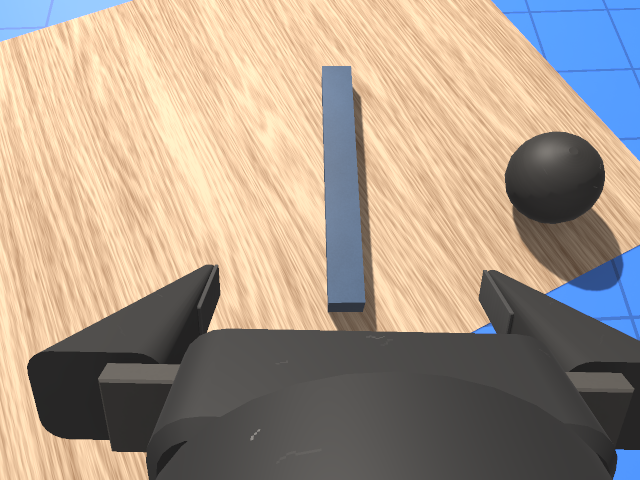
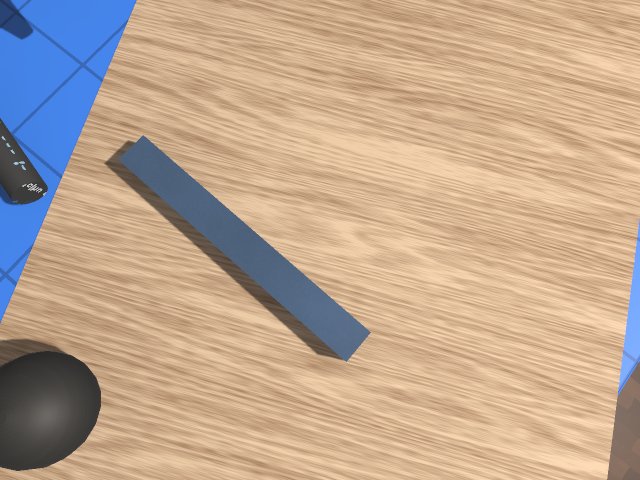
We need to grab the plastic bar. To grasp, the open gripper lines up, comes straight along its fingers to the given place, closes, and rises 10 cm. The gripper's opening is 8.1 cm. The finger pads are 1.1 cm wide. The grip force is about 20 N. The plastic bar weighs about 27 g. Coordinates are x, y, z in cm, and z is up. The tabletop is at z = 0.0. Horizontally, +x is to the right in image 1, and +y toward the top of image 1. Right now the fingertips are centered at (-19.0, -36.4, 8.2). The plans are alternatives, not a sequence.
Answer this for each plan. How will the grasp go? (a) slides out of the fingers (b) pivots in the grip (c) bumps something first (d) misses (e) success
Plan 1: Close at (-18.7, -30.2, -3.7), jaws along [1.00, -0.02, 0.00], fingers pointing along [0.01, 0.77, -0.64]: c
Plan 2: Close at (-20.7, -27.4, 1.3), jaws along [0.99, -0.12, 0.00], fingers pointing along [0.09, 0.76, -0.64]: e
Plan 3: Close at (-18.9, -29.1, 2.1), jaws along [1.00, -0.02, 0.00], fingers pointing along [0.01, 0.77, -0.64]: d
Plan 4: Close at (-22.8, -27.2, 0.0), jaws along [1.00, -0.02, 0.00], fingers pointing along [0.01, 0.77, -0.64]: c
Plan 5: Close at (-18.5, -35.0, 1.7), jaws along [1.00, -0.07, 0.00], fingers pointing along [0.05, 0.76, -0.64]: d
